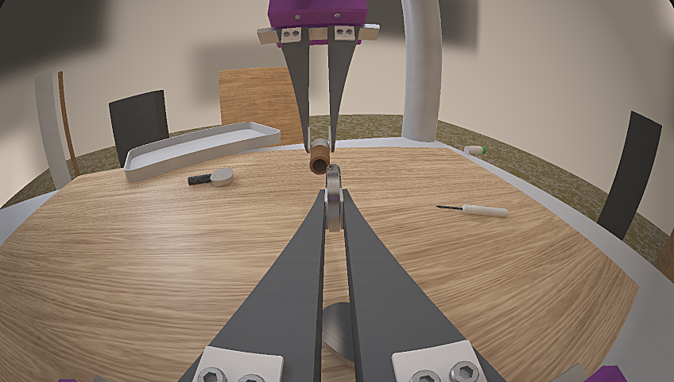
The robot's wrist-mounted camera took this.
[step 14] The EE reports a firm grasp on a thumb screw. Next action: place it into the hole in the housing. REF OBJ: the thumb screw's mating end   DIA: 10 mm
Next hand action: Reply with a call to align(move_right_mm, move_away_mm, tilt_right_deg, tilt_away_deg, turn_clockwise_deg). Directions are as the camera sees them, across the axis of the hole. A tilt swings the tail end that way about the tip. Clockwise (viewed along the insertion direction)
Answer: align(-9.2, -2.7, 2, 2, 0)
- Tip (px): (333, 169)
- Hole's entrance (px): (319, 165)
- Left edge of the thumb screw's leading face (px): (326, 169)
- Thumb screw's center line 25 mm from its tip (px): (333, 188)
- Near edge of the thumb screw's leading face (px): (333, 163)
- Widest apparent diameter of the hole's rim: 15 px
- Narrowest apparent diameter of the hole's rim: 13 px
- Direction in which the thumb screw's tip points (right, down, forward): [-0.02, -0.55, 0.84]
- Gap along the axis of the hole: 1.2 mm
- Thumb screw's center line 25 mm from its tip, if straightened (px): (334, 189)
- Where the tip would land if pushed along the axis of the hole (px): (333, 168)
